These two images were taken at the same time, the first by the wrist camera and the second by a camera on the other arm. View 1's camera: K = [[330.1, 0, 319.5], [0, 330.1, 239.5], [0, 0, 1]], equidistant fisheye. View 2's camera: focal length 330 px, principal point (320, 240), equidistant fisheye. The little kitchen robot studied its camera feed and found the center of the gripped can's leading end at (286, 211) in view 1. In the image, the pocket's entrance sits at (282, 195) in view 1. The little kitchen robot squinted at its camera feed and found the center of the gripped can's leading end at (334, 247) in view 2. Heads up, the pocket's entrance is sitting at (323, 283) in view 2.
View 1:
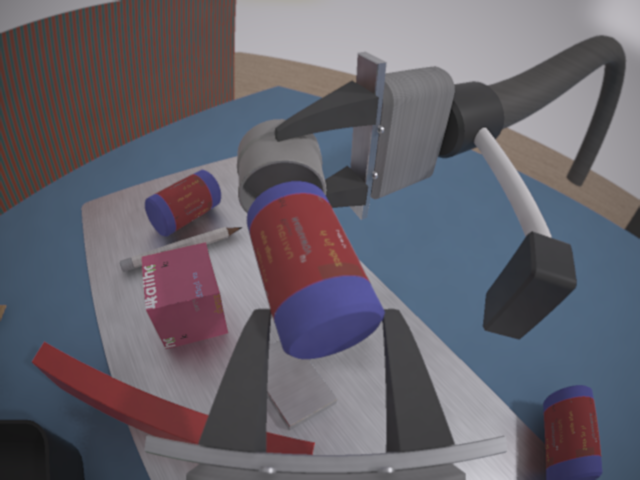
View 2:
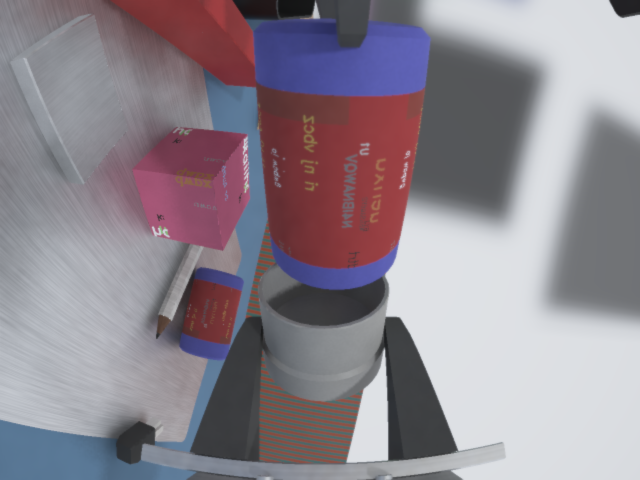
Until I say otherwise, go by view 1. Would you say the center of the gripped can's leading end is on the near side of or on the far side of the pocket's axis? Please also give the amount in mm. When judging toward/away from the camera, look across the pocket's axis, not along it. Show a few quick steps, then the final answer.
View 1: leading end at (286, 211), pocket at (282, 195)
View 2: leading end at (334, 247), pocket at (323, 283)
Let g be the gap along the axis, d the offset away from view 1's camera, and s the offset to the right in view 1
s ≈ 1.2 mm
In view 1 it looks 7.9 mm out along the axis: 0.68 g + 0.73 d = 7.9
In view 2 it looks 3.3 mm across the axis (right is positive): -1.0 d = 3.3
Solving: g = 15.2 mm, d = -3.3 mm
Answer: 3.3 mm to the near side
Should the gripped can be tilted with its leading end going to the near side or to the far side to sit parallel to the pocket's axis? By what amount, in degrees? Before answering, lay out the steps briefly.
If it were straight, the gripped can would be seen about 46° from end-on
It's seen about 46° from end-on
Its rear end leans 46 - 46 = 0°
Answer: 0°
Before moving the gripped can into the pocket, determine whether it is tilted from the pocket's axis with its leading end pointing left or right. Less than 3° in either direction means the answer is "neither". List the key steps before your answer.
Leading end at (286, 211)
50 mm back along its center line: (321, 300)
If it were straight, that would be at (297, 305)
The difference has a component of 24.2 px right
At about 2.61 px/mm, that's 24.2 / 2.61 = 9.3 mm
Its rear end leans asin(9.3 / 50) = 11° that way, so its leading end points left
Answer: left
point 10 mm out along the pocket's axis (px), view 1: (283, 209)
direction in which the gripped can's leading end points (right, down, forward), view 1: [-0.33, -0.73, 0.60]
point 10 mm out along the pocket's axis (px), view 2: (323, 258)
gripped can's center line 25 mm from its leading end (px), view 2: (337, 178)
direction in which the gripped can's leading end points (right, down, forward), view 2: [-0.01, 0.77, 0.64]
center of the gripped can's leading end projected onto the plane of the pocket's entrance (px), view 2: (333, 285)
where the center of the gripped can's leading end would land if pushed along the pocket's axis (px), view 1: (284, 190)
